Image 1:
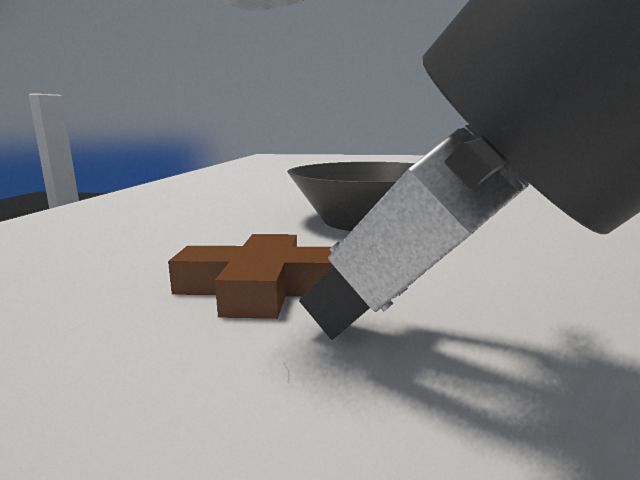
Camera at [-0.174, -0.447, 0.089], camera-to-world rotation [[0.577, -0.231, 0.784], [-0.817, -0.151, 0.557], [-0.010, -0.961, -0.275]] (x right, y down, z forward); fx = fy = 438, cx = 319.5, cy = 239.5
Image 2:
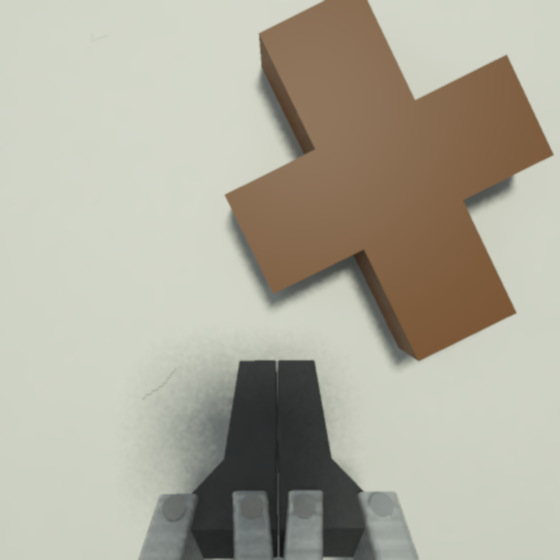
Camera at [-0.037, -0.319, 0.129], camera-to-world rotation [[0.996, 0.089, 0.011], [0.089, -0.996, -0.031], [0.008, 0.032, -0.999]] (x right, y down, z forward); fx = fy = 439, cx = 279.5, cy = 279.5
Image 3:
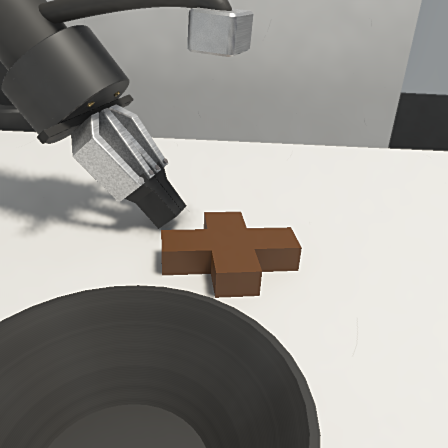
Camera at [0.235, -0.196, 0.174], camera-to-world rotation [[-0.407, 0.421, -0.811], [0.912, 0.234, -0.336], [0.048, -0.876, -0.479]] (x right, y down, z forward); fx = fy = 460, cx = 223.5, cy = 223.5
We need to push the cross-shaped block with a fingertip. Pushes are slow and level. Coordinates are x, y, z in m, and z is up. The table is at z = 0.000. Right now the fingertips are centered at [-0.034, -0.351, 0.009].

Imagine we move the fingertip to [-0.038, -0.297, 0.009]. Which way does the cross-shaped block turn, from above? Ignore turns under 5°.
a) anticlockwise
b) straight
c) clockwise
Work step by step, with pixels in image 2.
The push goes from [277, 382] to [279, 184].
In image 2, it goes mostly up.
The center of mass is at [380, 181].
The push's line passes left of the center of mass.
Pushing up, left of the center of mass, turns it clockwise.
Answer: c

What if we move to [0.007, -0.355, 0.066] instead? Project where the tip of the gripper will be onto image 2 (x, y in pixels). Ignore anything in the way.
[556, 540]

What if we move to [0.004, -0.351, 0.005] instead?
[410, 389]
